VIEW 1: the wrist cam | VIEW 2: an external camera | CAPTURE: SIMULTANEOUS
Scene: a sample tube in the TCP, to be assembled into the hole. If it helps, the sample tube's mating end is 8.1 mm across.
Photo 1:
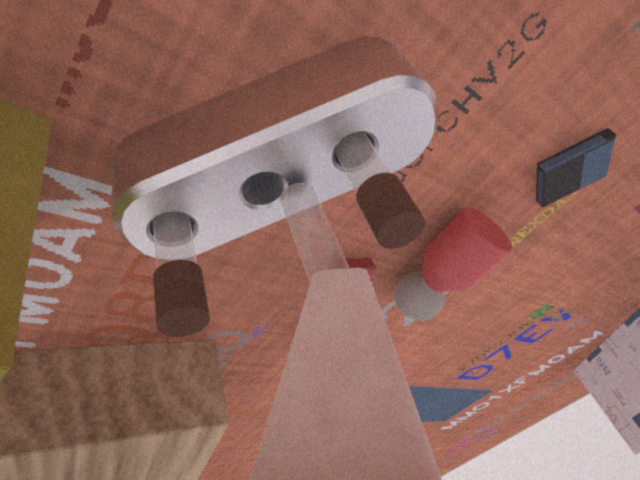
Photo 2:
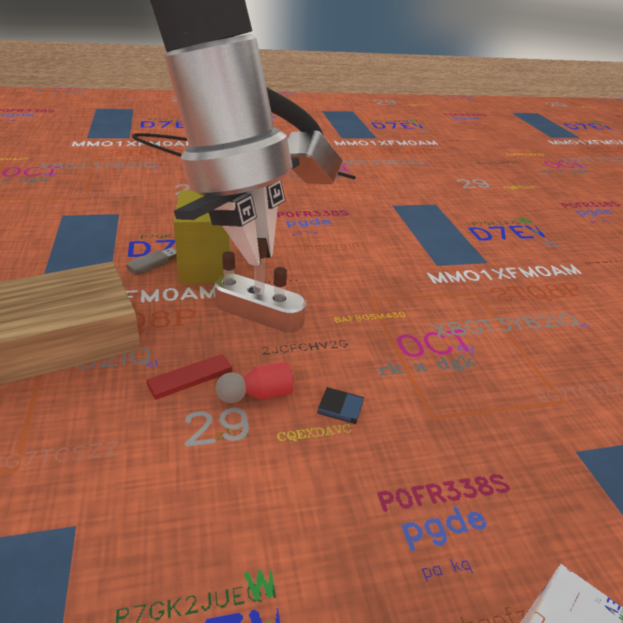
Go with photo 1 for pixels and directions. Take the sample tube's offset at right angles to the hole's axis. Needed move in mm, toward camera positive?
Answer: 2.7 mm
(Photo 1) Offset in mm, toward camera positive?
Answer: -2.7 mm
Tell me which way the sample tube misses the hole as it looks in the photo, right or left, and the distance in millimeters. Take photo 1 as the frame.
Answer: Right, 6.7 millimeters
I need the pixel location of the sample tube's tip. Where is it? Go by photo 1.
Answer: (297, 195)
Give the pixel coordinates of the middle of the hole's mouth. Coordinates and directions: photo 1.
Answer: (264, 191)
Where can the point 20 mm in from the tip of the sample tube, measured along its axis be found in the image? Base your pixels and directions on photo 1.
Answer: (323, 261)
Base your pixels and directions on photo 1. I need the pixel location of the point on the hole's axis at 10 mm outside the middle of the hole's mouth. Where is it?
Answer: (274, 222)
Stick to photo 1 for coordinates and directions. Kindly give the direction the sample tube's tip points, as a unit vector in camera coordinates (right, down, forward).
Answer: [-0.29, -0.72, 0.63]
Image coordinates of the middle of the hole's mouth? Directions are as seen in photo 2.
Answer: (253, 289)
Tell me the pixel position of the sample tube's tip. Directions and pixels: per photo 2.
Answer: (259, 291)
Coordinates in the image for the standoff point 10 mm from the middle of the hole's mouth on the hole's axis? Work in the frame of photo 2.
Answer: (254, 278)
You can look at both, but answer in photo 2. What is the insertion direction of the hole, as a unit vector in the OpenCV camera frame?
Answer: [-0.07, 0.80, 0.60]
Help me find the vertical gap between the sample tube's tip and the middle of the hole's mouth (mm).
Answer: 2.1 mm
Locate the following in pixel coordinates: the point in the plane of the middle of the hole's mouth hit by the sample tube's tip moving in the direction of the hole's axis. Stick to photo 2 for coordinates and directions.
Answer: (259, 294)
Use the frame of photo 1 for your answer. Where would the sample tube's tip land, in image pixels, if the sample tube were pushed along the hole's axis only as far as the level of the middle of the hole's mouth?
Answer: (294, 189)
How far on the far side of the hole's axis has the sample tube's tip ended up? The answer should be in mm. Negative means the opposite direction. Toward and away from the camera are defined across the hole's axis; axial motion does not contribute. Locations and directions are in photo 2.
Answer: -5.9
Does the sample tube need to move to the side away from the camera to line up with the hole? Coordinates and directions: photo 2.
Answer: Yes
